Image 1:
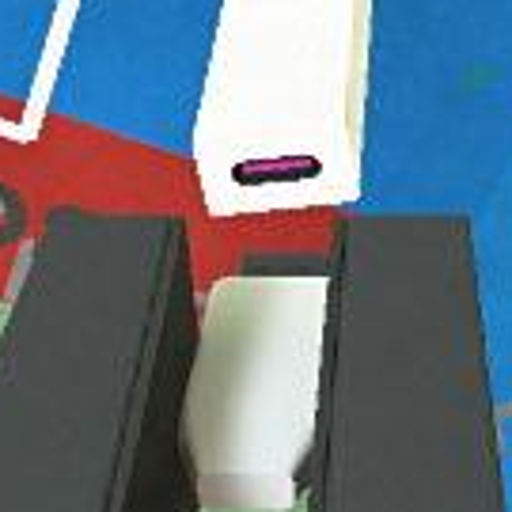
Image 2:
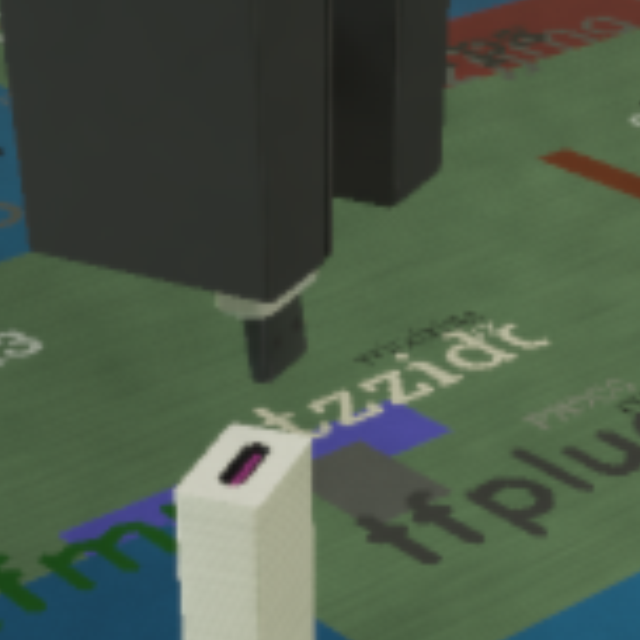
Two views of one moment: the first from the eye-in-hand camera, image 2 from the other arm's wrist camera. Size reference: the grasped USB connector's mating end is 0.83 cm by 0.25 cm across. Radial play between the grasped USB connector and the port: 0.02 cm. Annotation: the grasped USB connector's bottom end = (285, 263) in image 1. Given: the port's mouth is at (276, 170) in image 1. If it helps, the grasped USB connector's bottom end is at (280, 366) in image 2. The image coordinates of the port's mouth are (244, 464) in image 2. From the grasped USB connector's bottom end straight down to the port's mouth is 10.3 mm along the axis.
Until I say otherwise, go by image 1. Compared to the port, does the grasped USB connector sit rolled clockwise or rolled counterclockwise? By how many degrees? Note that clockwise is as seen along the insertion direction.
Clockwise, 7°

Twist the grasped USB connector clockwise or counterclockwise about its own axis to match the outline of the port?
Counterclockwise

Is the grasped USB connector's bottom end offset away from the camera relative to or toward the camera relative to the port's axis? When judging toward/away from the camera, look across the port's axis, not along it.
Away

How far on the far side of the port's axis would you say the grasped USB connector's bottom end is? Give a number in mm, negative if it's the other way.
+3

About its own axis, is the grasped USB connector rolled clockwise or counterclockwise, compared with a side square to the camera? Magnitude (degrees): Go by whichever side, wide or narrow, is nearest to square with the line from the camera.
Counterclockwise, 11°

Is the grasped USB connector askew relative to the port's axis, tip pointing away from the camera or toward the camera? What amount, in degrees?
Away, 7°

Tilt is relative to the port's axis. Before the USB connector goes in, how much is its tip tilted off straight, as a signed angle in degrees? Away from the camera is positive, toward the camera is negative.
+7°

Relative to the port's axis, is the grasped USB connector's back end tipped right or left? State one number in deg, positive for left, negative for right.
+1

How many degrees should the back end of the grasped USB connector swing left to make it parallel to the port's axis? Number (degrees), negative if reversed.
-1
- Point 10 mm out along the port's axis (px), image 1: (267, 231)
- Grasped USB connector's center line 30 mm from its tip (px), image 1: (251, 458)
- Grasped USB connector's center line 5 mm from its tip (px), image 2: (272, 315)
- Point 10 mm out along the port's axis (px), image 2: (241, 368)
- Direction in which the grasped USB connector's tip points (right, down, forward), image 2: [0.12, 0.83, 0.55]
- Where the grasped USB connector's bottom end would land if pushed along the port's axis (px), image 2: (282, 465)
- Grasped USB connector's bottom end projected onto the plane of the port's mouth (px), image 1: (293, 199)
